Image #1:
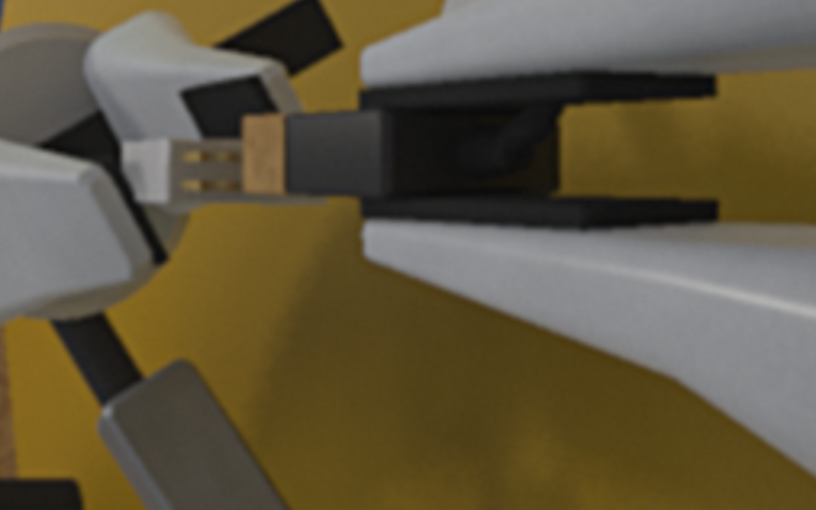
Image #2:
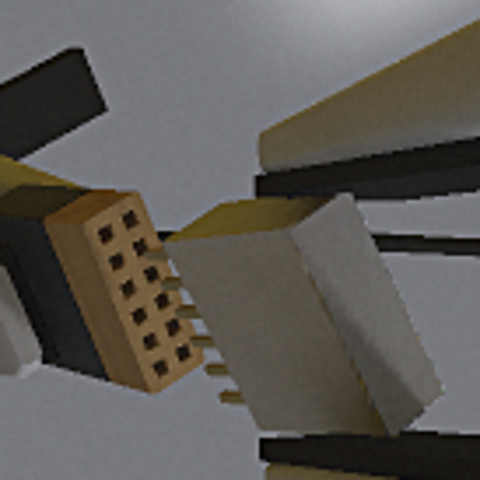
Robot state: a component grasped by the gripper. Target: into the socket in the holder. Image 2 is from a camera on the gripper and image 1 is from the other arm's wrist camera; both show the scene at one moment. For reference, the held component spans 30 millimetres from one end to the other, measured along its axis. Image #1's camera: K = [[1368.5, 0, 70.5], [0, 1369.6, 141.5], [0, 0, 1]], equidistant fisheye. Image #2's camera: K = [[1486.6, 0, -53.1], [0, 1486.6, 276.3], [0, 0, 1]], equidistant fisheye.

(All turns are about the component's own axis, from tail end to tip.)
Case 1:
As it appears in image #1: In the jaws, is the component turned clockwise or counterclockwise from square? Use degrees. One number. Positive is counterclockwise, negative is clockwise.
-30
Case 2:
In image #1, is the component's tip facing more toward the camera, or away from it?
toward
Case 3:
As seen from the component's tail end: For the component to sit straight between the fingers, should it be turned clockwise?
yes
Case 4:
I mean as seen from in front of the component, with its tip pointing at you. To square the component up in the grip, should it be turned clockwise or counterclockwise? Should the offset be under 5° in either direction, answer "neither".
counterclockwise
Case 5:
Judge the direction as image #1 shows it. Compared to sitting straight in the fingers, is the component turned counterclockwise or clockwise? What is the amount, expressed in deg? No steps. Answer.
clockwise, 30°
